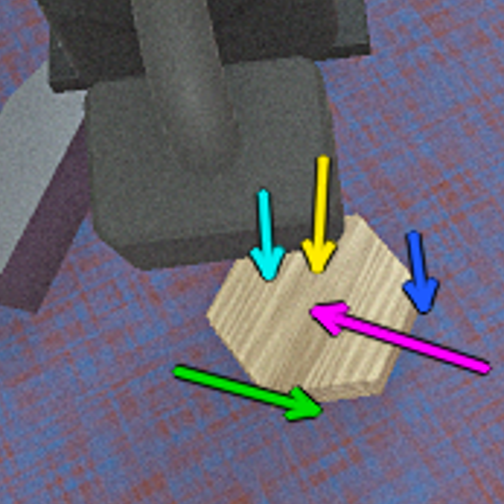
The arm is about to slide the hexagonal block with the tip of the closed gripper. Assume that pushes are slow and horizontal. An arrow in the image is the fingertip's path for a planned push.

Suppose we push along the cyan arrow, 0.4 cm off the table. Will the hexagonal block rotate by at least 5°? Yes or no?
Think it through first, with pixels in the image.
The push goes from (263, 193) to (269, 274).
In the image, it goes mostly down.
The center of mass is at (316, 309).
The push's line passes left of the center of mass.
Pushing down, left of the center of mass, turns it counterclockwise.
Answer: Yes
